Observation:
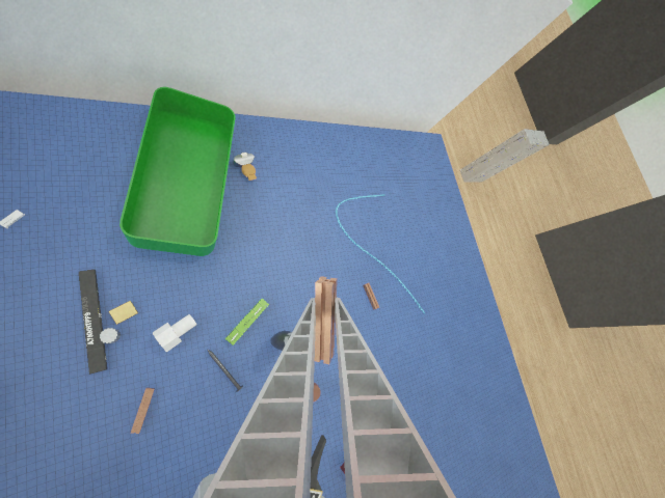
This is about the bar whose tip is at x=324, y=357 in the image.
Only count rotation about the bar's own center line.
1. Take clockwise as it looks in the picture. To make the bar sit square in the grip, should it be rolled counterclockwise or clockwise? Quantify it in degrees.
Counterclockwise, 18 degrees
